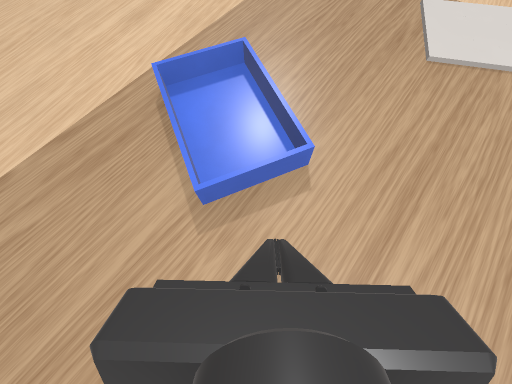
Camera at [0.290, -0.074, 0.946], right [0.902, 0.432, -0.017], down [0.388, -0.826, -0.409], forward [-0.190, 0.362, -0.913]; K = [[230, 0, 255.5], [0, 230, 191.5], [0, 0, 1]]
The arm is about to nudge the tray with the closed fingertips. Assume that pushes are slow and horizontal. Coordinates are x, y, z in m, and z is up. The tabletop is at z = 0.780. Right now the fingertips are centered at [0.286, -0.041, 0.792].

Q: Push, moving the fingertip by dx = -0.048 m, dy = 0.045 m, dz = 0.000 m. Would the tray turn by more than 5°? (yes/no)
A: no

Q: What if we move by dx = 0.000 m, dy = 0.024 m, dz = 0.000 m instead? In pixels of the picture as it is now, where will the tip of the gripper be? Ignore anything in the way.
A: [289, 211]

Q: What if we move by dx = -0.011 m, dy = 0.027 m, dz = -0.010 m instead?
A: [277, 205]
